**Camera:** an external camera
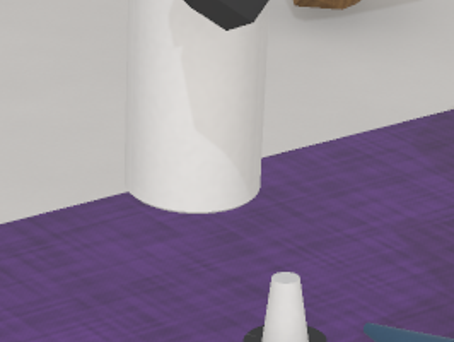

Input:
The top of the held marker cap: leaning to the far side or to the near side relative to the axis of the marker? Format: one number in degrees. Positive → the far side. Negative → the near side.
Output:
-3
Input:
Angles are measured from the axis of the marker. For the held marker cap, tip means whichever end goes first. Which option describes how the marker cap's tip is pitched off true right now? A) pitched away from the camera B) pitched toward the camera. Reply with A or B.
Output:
A
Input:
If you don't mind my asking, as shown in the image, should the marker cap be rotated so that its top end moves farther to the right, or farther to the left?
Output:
Its top end should move 3° farther to the left.
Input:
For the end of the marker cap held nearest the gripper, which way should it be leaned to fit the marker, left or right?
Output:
left
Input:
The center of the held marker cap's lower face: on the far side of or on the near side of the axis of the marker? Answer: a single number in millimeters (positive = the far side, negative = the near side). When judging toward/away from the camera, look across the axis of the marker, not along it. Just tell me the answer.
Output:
-4.2
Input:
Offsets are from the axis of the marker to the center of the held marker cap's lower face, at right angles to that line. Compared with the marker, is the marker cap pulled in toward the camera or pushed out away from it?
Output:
Pulled in
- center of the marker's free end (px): (285, 277)
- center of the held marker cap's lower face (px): (192, 185)
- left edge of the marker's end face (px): (271, 277)
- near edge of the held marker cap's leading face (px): (190, 214)
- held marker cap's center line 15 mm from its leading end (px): (197, 36)
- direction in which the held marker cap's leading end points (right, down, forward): [-0.08, 0.87, 0.49]
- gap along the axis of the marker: 11.4 mm
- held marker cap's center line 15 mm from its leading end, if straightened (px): (190, 33)
